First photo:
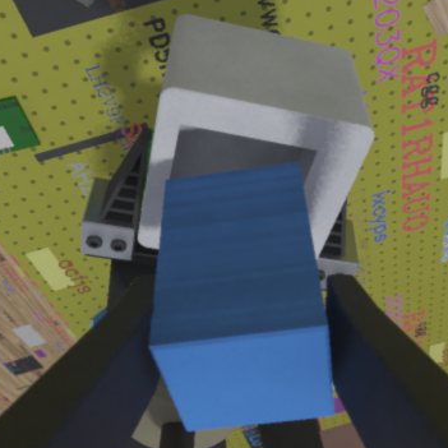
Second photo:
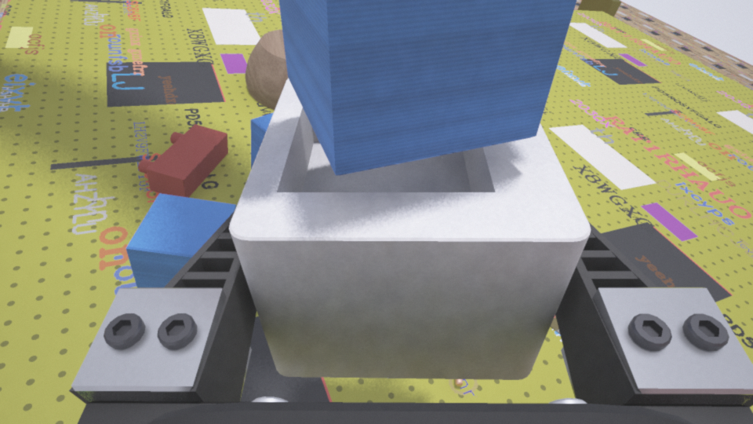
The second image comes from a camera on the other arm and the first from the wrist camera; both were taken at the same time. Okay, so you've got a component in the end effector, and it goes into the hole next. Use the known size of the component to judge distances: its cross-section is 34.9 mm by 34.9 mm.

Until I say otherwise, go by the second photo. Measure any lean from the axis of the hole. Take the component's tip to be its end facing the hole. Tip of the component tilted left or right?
Left

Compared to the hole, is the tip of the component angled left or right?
Left.

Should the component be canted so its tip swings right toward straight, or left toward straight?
Right

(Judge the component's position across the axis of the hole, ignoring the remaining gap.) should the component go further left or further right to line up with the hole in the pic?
further left

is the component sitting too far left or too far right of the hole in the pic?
too far right

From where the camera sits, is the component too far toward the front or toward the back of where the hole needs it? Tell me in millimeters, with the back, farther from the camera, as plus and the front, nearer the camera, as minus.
-3.0 mm

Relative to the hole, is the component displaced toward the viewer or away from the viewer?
Toward the viewer

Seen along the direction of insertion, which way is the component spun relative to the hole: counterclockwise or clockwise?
It's spun counterclockwise.

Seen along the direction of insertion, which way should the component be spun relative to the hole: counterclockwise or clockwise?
It should be spun clockwise.

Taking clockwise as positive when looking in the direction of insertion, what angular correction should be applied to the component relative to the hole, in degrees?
21°

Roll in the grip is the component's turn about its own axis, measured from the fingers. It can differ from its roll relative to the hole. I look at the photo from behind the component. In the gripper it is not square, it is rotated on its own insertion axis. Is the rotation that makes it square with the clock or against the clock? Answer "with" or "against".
with
